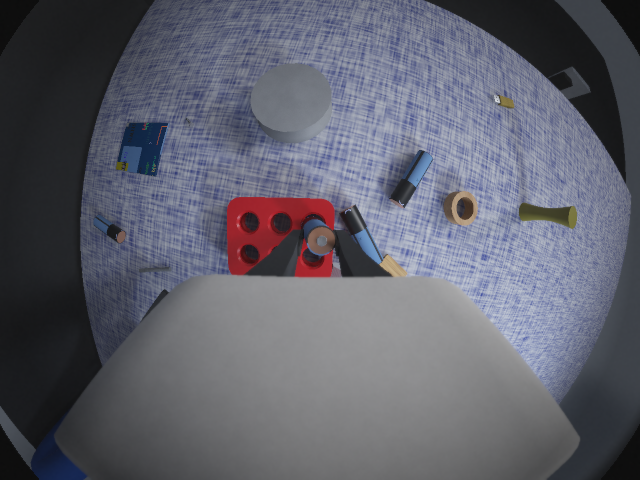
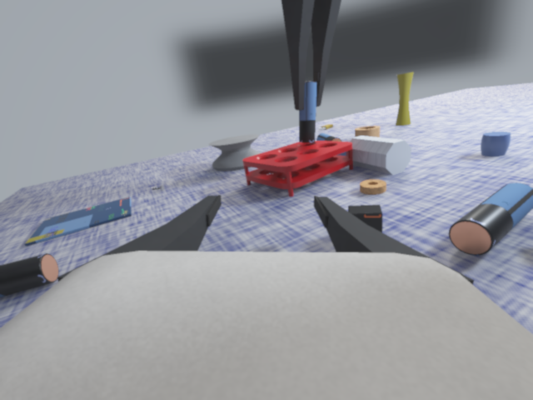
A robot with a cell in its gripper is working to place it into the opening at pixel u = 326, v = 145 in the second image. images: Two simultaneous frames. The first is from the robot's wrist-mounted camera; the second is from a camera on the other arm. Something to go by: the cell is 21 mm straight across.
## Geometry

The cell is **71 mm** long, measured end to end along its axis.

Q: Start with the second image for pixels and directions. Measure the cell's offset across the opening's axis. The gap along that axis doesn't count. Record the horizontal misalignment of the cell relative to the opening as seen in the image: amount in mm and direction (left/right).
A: 24.2 mm left
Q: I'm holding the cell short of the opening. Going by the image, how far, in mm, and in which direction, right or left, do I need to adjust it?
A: 24.2 mm, right
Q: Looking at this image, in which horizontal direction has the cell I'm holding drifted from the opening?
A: To the left.
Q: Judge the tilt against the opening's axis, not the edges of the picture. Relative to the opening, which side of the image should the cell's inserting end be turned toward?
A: Right
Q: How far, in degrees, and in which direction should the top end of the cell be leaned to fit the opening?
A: 6° to the left
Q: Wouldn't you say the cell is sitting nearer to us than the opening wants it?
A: No
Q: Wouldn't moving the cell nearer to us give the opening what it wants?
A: Yes
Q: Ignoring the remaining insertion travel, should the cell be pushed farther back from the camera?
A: No.
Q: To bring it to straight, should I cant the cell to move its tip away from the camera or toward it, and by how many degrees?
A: Tip away from the camera, 4°
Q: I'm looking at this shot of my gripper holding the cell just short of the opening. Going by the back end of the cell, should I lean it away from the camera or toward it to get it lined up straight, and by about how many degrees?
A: Toward the camera, 4°
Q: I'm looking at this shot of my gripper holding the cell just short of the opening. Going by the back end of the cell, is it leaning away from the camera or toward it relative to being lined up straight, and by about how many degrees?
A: Away from the camera, 4°
